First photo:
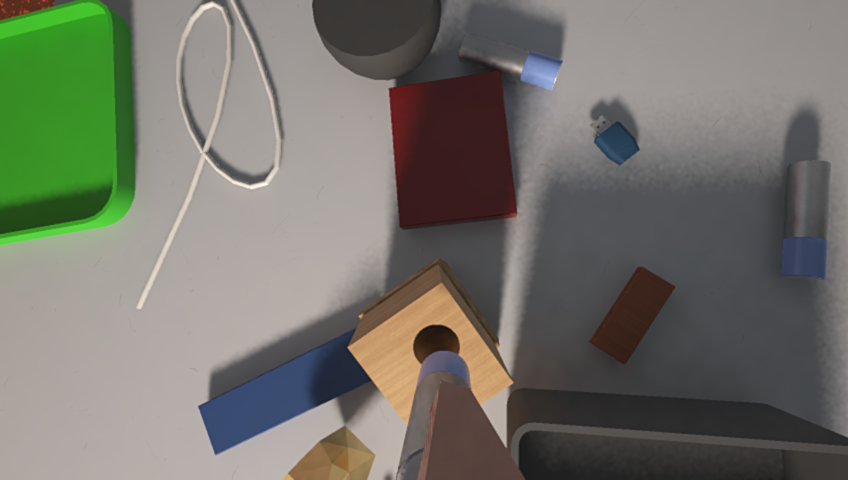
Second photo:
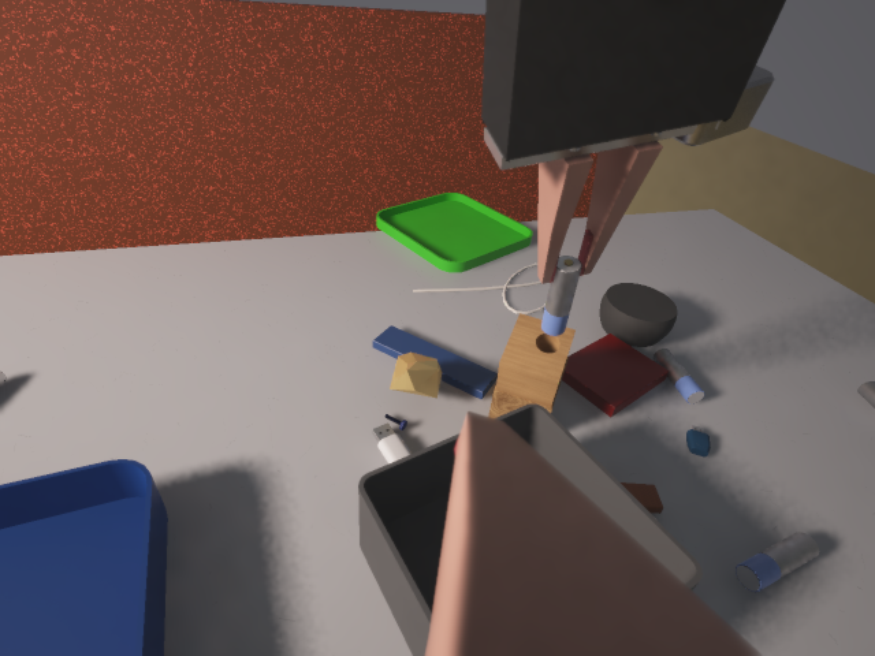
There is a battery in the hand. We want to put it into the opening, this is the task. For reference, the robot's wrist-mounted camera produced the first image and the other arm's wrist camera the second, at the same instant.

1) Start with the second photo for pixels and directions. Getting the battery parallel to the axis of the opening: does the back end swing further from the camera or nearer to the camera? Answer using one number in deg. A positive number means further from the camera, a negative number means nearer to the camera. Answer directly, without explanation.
-6
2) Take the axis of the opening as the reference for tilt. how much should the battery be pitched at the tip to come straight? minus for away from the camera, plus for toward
-6°
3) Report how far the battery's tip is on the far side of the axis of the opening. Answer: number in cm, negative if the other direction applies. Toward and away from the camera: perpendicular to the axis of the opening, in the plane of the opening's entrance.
-0.17
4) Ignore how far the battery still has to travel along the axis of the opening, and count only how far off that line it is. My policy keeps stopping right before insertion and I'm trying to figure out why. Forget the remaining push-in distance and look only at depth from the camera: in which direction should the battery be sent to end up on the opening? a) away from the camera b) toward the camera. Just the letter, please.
a
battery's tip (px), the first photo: (444, 375)
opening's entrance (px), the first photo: (436, 347)
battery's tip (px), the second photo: (553, 327)
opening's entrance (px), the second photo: (547, 343)
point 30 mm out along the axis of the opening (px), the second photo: (555, 313)
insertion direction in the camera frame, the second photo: [0.04, 0.61, 0.79]
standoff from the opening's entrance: 1.90 cm
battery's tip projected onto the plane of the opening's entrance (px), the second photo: (548, 345)
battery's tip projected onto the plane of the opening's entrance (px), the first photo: (441, 349)
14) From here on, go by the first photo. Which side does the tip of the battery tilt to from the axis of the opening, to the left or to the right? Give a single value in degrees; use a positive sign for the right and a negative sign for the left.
+4
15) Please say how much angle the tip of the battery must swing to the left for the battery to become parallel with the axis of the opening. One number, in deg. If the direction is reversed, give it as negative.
+4
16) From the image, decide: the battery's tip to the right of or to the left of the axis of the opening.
right
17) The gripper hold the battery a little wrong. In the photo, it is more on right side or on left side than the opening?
Right side
